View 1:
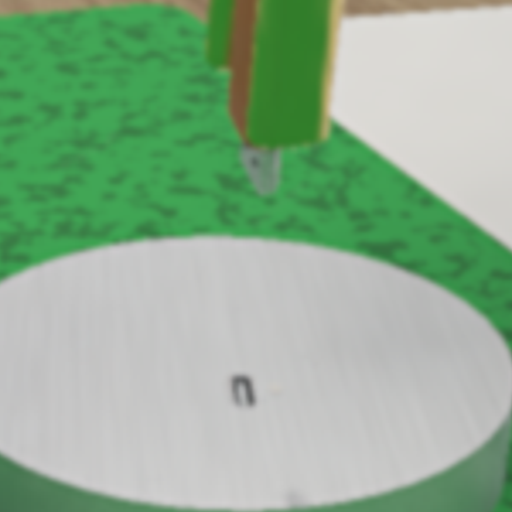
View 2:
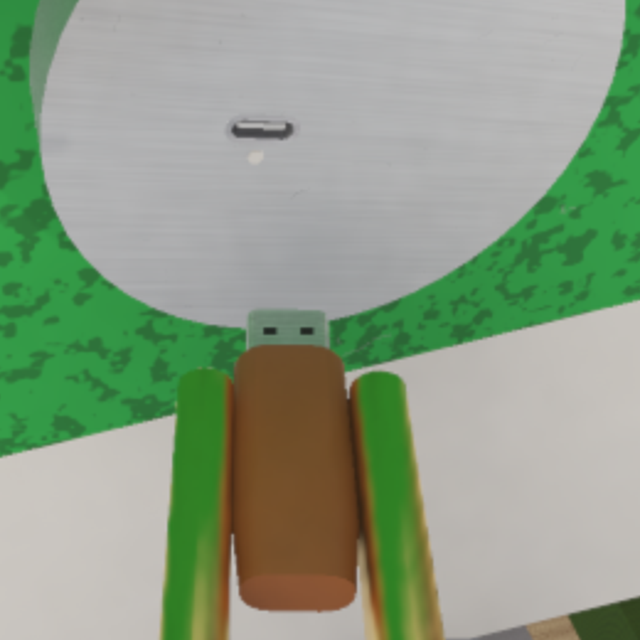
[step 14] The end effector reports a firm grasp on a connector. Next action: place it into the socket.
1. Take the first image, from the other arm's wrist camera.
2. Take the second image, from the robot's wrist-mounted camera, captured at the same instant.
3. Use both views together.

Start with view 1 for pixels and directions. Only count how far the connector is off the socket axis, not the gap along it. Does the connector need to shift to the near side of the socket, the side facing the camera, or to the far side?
far
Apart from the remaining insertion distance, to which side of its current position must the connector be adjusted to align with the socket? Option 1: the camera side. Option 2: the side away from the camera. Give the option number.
2
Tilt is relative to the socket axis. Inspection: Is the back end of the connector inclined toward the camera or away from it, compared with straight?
The back end is inclined 15° toward the camera.
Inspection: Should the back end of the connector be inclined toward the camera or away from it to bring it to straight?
The back end should be inclined 15° away from the camera.
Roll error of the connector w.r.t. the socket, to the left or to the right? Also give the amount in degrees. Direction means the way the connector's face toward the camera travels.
13° right
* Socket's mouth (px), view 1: [243, 391]
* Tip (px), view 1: [258, 174]
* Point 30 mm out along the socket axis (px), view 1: [251, 177]
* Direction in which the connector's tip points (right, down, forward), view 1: [-0.07, 0.73, 0.68]
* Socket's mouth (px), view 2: [263, 129]
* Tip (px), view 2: [287, 316]
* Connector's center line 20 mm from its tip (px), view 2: [293, 478]
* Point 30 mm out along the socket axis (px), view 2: [336, 294]
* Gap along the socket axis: 3.30 cm
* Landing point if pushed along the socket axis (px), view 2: [214, 127]
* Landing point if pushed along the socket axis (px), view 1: [248, 416]
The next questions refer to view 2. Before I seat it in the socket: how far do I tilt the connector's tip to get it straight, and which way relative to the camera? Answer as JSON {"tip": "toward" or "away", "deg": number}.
{"tip": "toward", "deg": 8}
